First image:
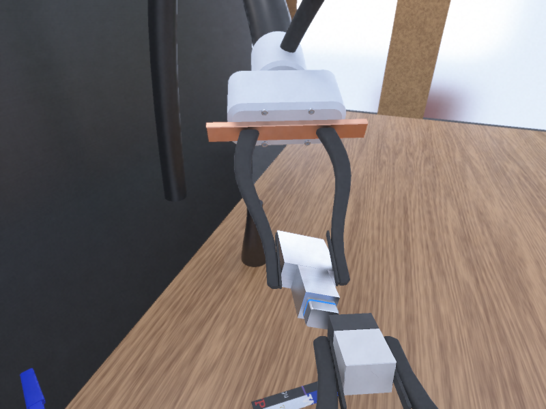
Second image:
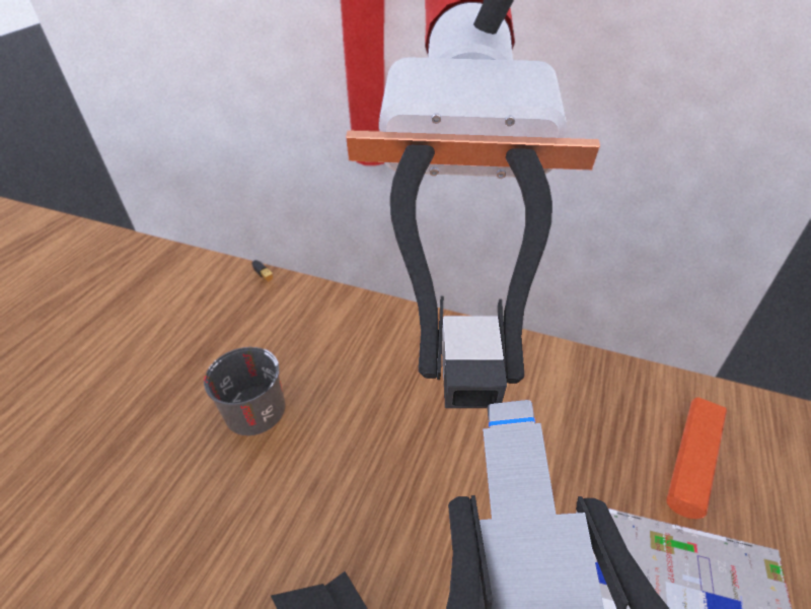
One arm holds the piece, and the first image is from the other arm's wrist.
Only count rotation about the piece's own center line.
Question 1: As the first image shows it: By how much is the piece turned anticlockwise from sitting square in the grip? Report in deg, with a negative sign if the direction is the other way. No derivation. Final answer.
-14.9

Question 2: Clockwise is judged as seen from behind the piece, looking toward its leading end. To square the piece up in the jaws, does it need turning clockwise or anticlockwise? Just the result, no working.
Clockwise
